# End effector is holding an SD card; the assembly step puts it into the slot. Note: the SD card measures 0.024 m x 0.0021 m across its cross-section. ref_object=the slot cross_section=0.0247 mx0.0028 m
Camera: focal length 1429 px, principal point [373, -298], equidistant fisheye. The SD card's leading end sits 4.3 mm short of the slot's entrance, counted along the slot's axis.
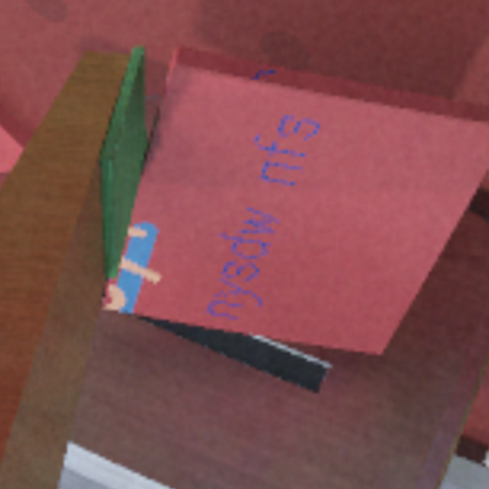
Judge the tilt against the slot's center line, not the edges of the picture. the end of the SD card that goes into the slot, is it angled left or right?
left

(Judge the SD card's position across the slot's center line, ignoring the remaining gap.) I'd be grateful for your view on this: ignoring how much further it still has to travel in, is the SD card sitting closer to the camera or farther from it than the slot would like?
closer

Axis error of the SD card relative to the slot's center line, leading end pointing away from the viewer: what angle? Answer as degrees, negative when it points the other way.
-4

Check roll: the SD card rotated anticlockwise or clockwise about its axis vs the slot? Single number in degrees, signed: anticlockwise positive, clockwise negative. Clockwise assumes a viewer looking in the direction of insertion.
+20

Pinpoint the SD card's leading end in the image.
[244, 324]

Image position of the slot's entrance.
[192, 324]

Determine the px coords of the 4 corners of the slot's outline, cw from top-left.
[75, 257], [328, 366], [316, 391], [60, 280]

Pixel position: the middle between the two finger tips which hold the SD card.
[320, 111]

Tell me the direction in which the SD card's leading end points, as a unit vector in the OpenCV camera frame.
[-0.28, 0.81, 0.52]

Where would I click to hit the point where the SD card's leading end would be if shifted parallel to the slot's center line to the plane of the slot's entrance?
[241, 346]

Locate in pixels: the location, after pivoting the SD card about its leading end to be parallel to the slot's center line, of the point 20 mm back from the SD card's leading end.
[261, 200]

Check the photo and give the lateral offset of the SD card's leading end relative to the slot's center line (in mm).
5
